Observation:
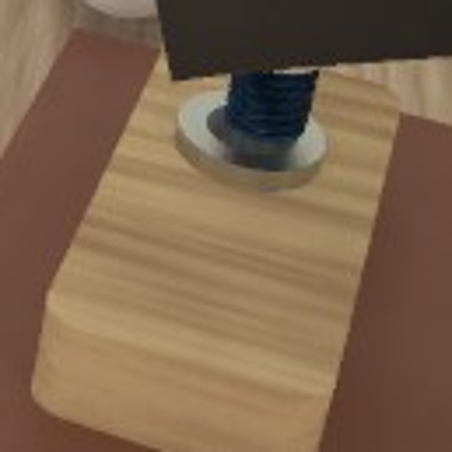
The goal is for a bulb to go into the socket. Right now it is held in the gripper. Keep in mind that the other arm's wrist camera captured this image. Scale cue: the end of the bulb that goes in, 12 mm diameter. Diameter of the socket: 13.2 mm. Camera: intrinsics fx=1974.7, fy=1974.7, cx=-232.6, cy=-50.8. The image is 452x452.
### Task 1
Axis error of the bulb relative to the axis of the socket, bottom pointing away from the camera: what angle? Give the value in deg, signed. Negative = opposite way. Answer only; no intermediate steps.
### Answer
0
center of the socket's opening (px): x=251, y=129
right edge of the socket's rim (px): x=297, y=140
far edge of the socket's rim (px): x=256, y=106
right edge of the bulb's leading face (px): x=304, y=131
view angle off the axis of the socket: 59°
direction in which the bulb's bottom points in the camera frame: [-0.07, 0.88, 0.48]
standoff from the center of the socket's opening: 2.5 mm
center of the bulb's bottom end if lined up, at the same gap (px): x=255, y=114
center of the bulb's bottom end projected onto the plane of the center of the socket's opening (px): x=261, y=136
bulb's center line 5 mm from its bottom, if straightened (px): x=271, y=92
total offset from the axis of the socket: 2.0 mm
